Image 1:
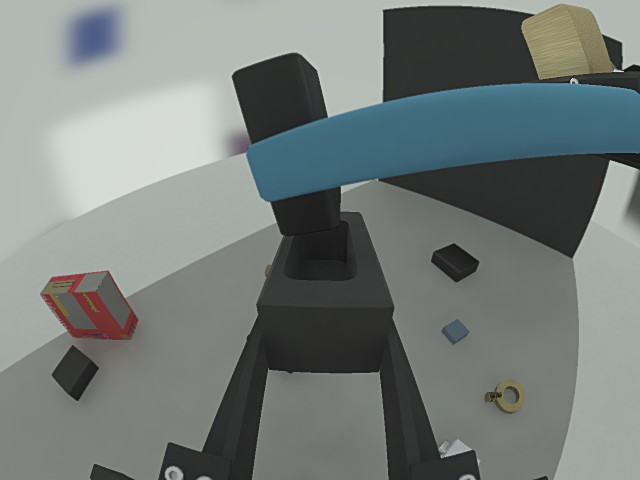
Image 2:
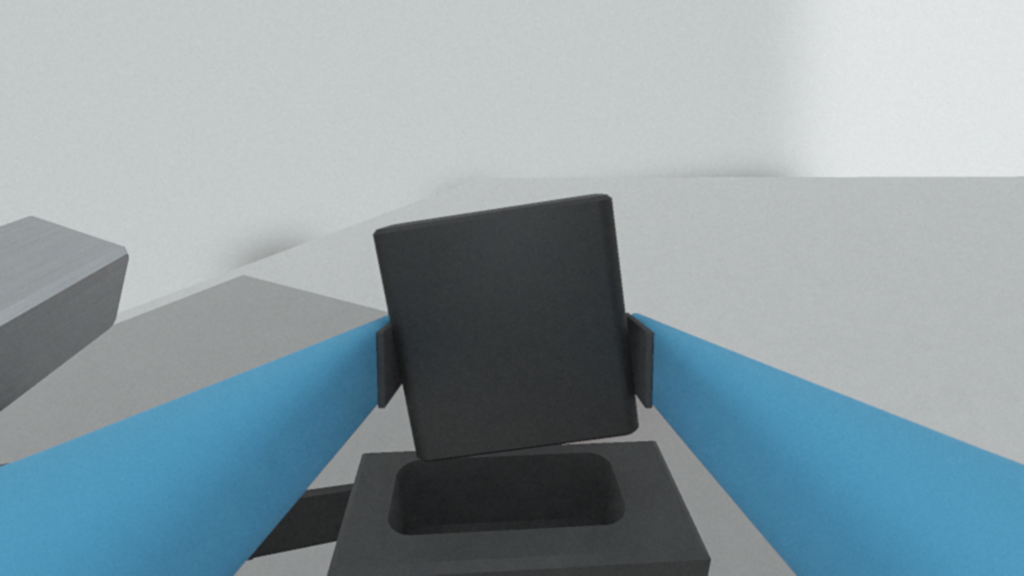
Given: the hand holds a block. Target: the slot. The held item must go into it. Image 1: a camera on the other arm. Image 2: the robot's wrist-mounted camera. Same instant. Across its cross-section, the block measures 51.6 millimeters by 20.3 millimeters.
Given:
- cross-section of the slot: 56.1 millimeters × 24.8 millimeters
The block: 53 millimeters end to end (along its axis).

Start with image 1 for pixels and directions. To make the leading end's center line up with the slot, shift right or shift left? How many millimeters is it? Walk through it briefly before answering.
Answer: Leading end at (316, 201), slot at (322, 242)
Gap along the axis ≈ 15.8 mm
Pushed straight in, it lands at (316, 237)
Its miss has a component of 5.7 px left
Scale that way ≈ 2.4 px/mm
Offset = 5.7 / 2.4 = 2.4 mm
Answer: Right, 2.4 mm
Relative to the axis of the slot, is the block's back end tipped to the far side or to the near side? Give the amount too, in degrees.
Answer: Near side, 8°
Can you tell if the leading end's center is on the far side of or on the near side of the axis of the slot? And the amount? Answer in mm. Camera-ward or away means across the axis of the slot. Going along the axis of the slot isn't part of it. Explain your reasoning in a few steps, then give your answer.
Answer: Image 1: leading end at (316, 201), slot at (322, 242)
Image 2: leading end at (527, 430), slot at (506, 489)
Let g be the gap along the axis, d the offset away from image 1's camera, and s the offset to the right in image 1
s ≈ -2.4 mm
In image 1 it looks 16.5 mm out along the axis: 0.91 g + 0.42 d + 0.01 s = 16.5
In image 2 it looks 5.1 mm across the axis (right is positive): 1.0 d + 0.08 s = 5.1
Solving: g = 15.7 mm, d = 5.3 mm
Answer: Far side, 5.3 mm
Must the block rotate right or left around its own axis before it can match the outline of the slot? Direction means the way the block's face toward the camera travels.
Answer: Right
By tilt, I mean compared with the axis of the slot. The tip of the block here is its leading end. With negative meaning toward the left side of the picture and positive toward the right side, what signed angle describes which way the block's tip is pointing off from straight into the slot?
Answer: +13°
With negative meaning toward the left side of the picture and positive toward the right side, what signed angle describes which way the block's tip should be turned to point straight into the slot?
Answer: -13°
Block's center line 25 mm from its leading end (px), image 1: (301, 141)
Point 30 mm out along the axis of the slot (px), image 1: (322, 168)
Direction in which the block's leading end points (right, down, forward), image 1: [0.22, 0.83, 0.51]
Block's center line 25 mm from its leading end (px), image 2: (511, 331)
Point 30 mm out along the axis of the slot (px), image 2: (505, 387)
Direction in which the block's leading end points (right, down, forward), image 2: [0.15, 0.97, 0.17]
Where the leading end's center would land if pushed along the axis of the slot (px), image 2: (526, 481)
